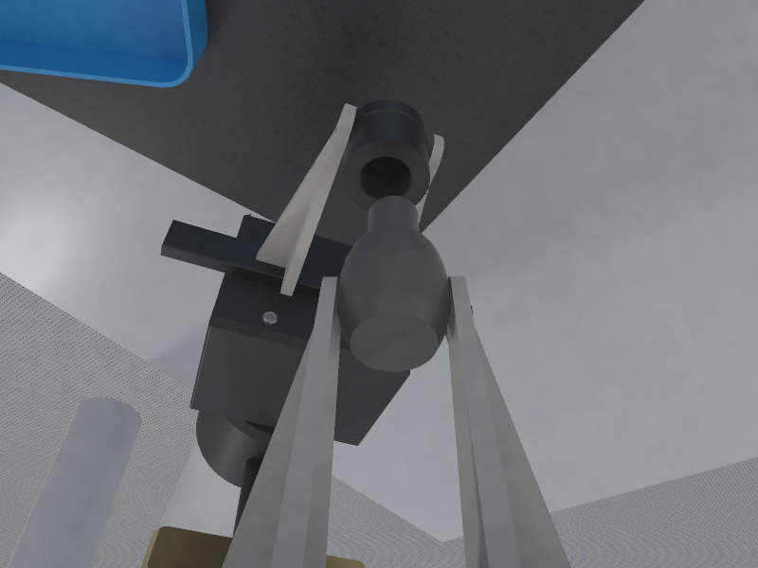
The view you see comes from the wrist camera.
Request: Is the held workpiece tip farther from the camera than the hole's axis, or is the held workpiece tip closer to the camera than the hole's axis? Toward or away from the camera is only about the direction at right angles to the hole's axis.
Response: Closer
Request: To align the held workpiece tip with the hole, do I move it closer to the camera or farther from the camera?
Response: Farther
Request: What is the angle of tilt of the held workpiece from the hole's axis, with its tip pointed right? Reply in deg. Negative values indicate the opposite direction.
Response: 0
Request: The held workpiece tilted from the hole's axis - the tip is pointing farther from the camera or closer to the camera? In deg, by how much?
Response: 0°
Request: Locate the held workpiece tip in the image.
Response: (393, 215)
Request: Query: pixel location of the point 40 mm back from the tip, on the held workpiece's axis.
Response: (394, 336)
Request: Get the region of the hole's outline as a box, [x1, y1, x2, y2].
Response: [360, 157, 411, 200]
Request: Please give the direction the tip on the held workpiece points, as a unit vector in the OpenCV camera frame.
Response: [0.01, -0.69, 0.73]
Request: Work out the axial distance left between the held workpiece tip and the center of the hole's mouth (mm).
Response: 18.2 mm
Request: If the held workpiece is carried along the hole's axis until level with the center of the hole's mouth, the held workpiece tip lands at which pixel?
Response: (393, 174)
